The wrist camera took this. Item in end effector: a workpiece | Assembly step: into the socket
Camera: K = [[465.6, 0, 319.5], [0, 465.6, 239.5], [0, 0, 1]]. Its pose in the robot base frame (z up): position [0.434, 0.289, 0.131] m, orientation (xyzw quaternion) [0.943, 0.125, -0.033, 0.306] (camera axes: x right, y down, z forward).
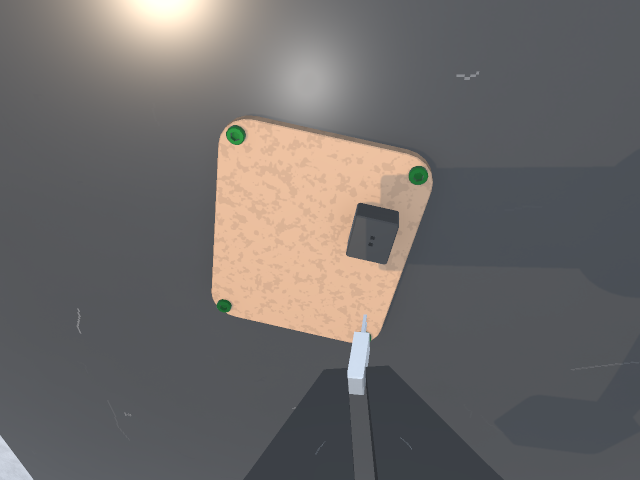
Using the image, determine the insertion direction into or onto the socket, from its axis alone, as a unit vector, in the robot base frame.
[0.00, 0.00, -1.00]
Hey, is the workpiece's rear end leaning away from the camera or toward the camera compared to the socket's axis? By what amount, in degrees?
1° away
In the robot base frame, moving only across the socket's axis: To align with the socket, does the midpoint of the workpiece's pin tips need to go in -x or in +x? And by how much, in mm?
0.1 mm -x
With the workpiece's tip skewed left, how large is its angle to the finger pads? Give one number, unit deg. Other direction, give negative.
-11
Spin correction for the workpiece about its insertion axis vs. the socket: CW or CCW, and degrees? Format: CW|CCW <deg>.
CW 14
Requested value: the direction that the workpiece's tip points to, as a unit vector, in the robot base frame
[0.04, 0.03, -1.00]
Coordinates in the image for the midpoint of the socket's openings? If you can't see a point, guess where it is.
(371,241)
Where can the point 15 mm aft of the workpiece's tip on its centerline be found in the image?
(358,367)
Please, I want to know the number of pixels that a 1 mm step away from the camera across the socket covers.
2.6
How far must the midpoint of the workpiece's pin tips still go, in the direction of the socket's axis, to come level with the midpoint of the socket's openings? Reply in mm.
34.1 mm
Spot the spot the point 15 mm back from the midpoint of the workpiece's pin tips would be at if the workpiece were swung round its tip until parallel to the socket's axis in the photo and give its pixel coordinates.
(361,366)
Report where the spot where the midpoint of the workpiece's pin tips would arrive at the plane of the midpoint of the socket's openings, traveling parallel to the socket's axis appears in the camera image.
(371,241)
